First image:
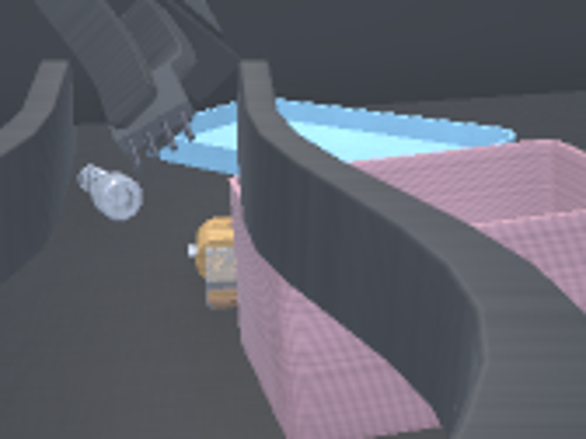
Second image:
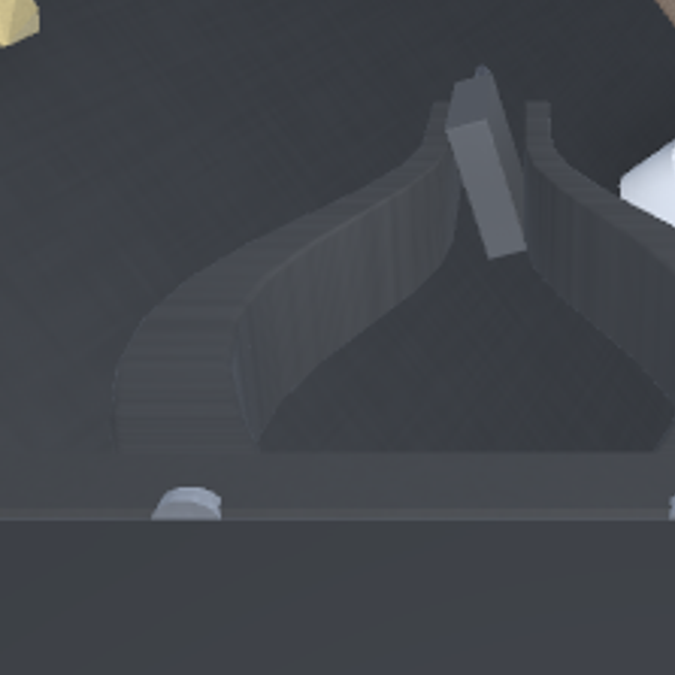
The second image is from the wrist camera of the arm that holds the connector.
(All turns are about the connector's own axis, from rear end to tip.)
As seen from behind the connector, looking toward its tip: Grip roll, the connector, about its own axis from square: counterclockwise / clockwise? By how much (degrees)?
15.8° counterclockwise
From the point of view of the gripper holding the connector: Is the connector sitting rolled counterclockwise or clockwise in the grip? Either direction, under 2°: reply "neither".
counterclockwise
